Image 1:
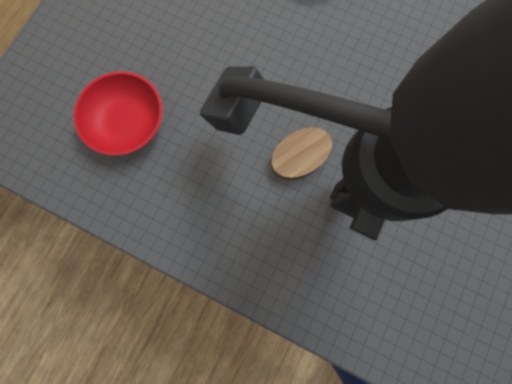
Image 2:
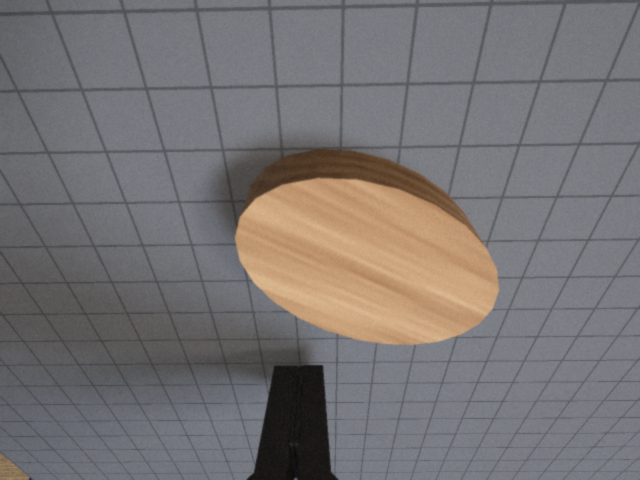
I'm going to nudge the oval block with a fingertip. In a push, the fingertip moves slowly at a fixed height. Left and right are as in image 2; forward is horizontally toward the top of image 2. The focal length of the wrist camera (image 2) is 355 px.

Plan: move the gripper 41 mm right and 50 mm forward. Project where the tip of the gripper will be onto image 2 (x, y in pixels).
[443, 283]

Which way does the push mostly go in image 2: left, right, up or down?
right

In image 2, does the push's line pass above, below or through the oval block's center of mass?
Below it

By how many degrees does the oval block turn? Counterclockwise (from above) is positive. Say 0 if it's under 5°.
47

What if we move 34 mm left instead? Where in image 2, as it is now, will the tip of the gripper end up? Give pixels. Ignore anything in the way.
[205, 384]
